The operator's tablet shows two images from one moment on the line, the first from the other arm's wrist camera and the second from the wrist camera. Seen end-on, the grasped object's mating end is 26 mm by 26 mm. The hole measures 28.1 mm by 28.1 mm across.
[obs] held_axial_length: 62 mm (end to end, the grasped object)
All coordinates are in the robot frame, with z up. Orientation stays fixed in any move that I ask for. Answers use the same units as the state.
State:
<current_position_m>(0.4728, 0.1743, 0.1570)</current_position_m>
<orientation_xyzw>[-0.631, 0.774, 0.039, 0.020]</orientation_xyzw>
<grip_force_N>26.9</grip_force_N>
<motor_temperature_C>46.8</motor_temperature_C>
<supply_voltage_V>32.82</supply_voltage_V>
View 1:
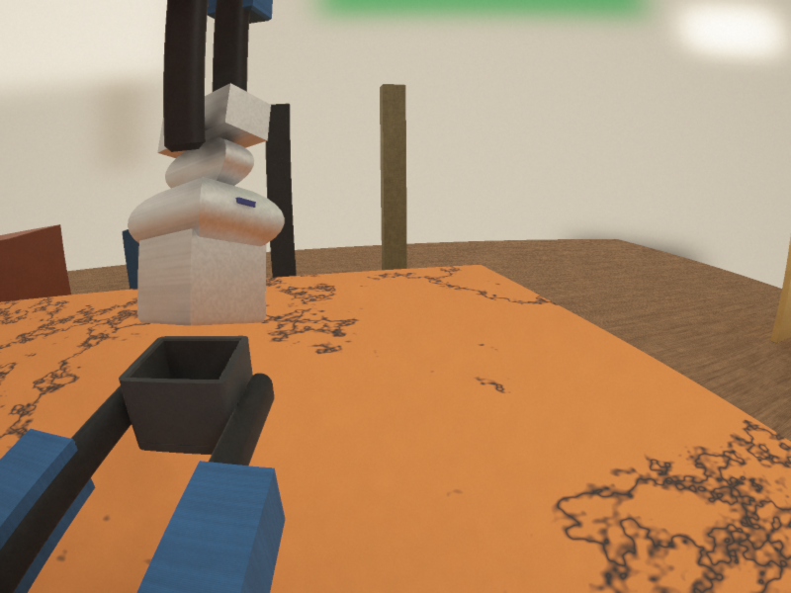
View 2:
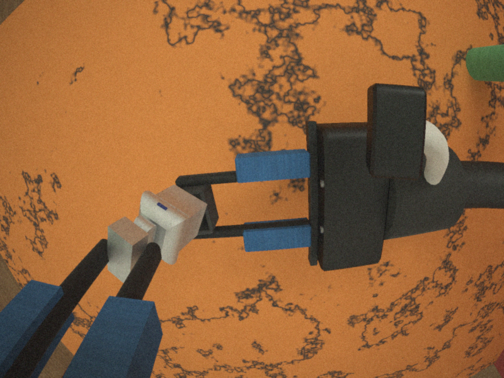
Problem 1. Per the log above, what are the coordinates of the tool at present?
(0.4728, 0.1743, 0.1570)
